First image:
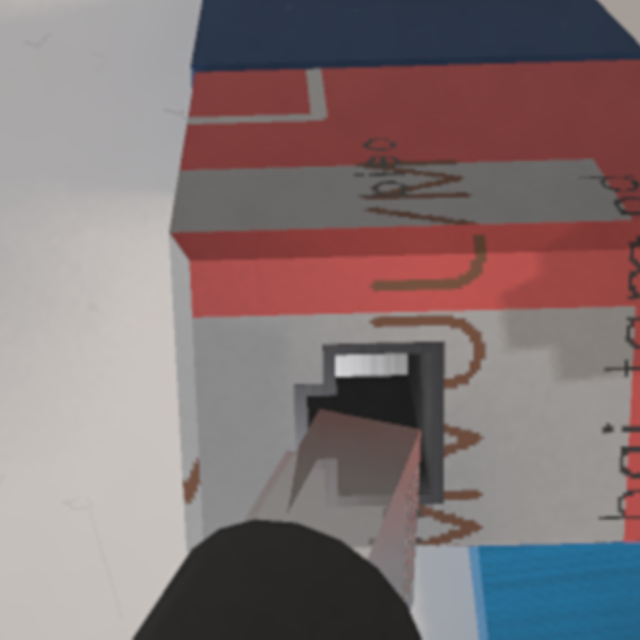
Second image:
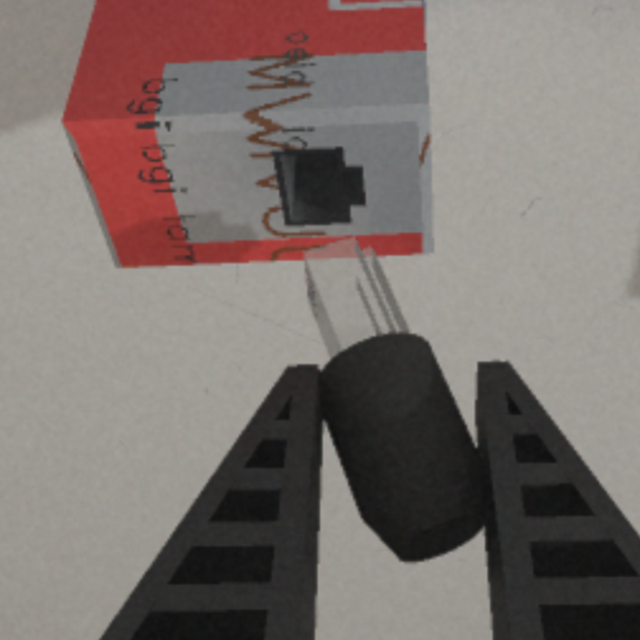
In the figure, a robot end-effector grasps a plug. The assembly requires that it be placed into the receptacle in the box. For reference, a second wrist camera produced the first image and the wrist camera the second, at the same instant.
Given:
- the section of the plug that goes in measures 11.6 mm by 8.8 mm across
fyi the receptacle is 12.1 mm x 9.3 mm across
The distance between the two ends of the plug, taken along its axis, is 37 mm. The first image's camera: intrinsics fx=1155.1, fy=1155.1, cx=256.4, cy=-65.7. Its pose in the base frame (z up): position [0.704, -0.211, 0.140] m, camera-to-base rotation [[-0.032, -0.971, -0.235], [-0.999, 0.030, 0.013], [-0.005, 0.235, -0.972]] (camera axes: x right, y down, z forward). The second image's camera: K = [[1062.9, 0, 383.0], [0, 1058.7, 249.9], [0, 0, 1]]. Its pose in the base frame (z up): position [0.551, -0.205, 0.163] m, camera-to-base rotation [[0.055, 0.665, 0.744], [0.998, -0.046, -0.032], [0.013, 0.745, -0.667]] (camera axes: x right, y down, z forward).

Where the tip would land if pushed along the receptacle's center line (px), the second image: (332, 203)
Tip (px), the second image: (330, 269)
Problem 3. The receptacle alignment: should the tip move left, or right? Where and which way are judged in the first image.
Right
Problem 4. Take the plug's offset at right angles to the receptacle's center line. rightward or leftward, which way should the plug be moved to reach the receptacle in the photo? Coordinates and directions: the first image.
rightward
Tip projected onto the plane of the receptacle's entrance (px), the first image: (353, 391)
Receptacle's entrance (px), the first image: (384, 425)
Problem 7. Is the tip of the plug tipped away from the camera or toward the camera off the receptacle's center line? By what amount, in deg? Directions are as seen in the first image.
Away, 11°
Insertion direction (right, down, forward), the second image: [-0.01, -0.75, 0.67]
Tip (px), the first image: (367, 502)
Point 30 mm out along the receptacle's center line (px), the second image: (304, 377)
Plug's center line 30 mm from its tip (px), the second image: (418, 482)
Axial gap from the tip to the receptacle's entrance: 11.6 mm
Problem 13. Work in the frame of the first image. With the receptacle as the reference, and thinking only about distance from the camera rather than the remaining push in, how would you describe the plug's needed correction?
Further from the camera
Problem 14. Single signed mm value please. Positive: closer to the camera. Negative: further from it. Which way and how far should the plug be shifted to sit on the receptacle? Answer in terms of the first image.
-3.2
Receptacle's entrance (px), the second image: (313, 188)
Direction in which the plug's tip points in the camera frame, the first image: [0.34, -0.09, 0.94]
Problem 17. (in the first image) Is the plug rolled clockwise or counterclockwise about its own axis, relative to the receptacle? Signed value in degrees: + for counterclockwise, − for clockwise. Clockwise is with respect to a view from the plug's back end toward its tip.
-2
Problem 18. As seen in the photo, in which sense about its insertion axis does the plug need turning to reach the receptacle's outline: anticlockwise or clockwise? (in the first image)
anticlockwise
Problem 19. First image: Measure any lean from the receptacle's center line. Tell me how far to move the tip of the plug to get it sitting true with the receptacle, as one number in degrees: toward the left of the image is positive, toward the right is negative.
18°
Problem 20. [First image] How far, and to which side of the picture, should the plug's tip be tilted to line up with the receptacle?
18° to the left
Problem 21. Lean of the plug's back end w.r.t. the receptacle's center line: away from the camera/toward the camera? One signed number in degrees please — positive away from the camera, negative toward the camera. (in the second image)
6
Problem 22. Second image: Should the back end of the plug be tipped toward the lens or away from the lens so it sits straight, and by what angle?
Toward the lens, 6°
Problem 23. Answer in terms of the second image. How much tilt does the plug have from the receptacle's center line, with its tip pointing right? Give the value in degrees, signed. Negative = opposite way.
-20
